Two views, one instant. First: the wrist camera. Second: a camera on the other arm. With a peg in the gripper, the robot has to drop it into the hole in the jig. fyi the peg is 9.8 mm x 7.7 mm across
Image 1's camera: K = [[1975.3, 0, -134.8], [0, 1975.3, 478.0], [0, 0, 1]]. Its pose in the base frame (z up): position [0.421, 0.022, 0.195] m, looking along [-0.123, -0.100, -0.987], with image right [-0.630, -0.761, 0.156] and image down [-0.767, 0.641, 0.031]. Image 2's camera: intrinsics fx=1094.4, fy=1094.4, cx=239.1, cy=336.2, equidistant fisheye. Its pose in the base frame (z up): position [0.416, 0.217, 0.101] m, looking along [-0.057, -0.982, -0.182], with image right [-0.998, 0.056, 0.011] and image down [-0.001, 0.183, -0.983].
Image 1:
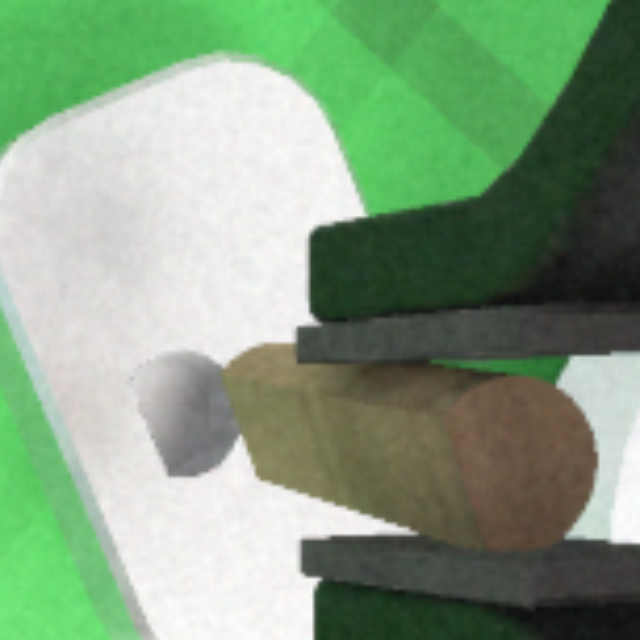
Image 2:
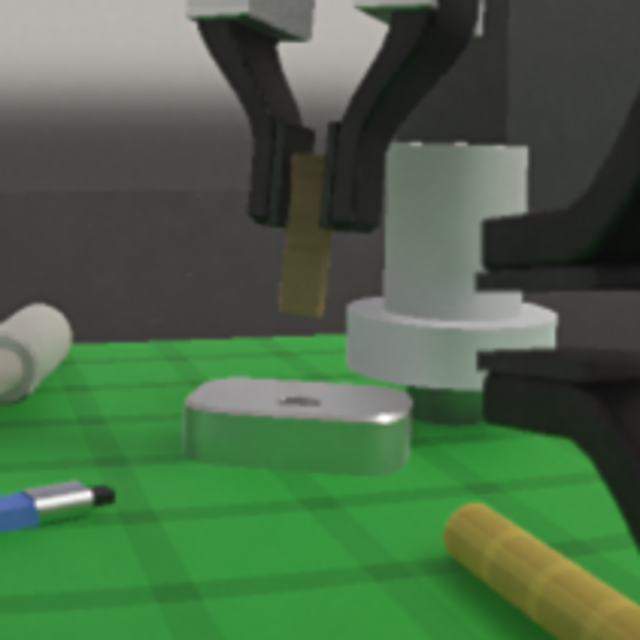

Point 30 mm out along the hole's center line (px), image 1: (328, 413)
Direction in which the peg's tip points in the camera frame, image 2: [-0.09, 0.97, 0.22]
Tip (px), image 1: (274, 412)
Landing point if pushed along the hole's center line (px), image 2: (298, 401)
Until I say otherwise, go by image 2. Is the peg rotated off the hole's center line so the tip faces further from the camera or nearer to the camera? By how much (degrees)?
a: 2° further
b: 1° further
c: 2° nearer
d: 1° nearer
a
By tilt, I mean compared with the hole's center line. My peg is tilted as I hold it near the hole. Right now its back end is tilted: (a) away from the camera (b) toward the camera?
b
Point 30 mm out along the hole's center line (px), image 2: (301, 266)
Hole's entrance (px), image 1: (183, 413)
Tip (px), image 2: (300, 312)
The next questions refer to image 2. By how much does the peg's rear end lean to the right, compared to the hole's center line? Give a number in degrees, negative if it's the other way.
5
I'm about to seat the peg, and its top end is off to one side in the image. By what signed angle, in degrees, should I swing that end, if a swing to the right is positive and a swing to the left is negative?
-5°
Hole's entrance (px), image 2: (298, 402)
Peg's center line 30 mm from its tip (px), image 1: (475, 459)
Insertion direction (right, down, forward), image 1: [-0.16, -0.03, 0.99]
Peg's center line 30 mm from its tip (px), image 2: (314, 175)
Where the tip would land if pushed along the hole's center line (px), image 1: (184, 412)
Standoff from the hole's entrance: 20.0 mm
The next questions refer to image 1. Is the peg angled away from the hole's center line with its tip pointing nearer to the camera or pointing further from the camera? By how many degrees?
Nearer, 1°
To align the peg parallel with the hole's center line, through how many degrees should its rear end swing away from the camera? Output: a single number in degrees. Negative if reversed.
-1
